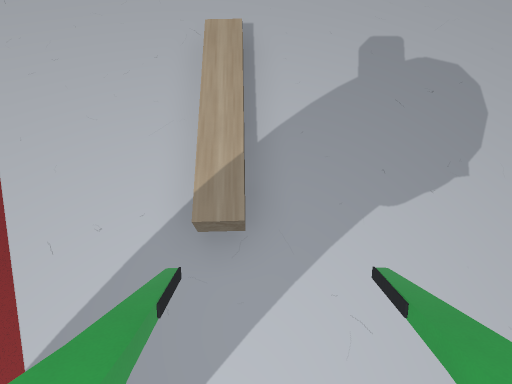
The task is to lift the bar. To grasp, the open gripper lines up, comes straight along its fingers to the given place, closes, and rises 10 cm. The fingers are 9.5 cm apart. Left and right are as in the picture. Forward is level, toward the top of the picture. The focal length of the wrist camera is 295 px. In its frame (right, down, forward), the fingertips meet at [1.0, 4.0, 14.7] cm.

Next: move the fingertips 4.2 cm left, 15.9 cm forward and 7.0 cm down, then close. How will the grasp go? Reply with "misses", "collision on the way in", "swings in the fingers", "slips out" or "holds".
holds
